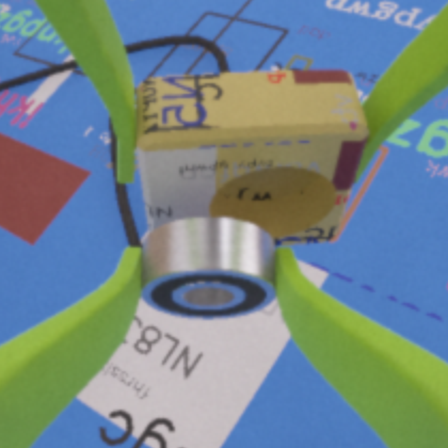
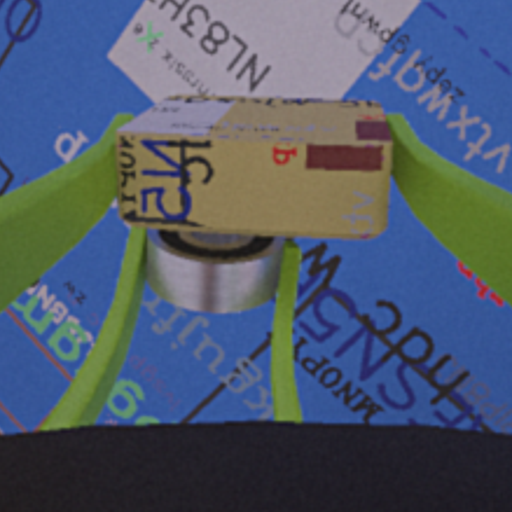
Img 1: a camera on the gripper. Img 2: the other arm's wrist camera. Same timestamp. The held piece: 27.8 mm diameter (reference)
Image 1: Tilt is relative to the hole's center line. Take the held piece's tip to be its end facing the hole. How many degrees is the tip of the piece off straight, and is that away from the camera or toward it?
3.5°, toward the camera
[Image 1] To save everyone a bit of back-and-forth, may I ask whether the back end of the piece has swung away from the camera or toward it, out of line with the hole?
Away
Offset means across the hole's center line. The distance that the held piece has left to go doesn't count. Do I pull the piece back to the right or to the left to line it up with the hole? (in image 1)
right
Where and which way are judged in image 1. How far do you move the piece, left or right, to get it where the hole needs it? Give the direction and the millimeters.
14.9 mm right
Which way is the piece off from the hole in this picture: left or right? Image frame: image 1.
left
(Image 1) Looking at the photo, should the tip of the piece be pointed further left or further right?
It should be pointed further left.
